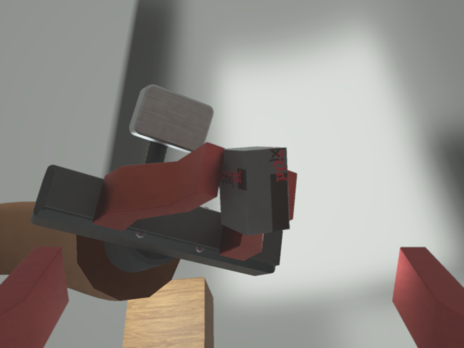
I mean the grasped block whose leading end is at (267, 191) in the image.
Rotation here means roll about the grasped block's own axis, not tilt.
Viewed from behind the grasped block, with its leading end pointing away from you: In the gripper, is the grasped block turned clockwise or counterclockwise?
Clockwise
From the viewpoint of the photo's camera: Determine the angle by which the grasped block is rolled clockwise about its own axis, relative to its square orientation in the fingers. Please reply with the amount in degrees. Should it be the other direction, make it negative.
-22
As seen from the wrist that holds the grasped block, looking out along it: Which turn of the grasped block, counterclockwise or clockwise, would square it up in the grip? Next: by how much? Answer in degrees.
22° counterclockwise
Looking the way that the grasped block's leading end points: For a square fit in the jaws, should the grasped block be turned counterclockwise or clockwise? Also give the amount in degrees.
22° counterclockwise
